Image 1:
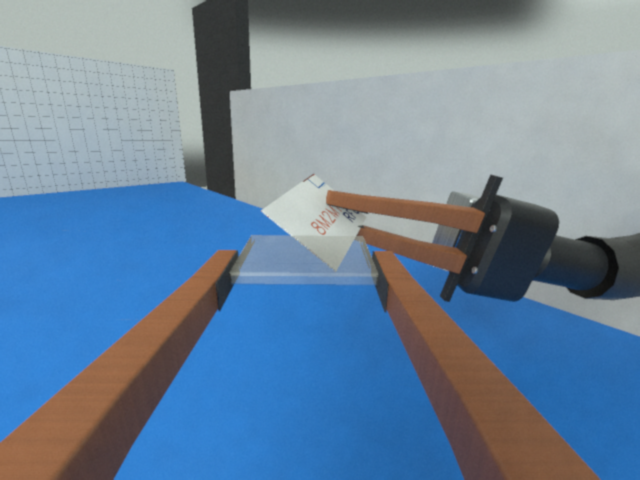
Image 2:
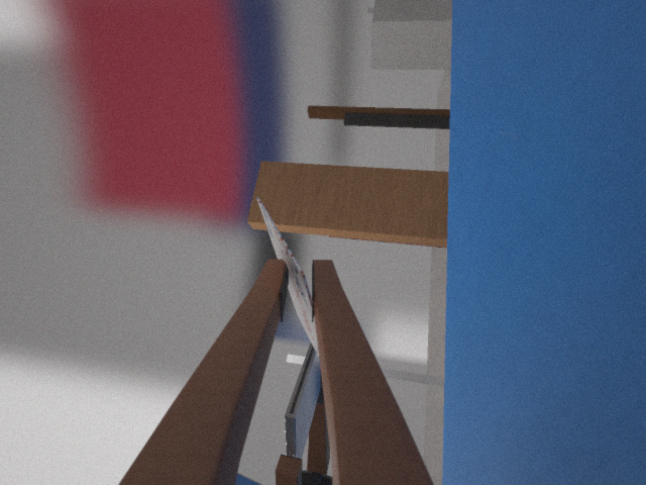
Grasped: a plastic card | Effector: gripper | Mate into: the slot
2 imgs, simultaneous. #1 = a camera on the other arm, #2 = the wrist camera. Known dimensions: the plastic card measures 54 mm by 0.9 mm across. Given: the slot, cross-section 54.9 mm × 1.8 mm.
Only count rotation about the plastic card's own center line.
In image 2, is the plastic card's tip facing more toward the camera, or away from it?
away
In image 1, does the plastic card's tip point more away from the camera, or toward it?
toward
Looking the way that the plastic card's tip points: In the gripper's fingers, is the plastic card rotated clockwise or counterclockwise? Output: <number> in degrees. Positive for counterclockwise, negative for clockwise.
+24
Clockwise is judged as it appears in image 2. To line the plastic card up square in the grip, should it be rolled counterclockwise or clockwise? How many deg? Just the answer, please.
24° clockwise
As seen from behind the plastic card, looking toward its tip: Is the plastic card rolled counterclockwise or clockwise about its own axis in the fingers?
counterclockwise
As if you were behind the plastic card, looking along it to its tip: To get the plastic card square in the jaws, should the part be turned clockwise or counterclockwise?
clockwise
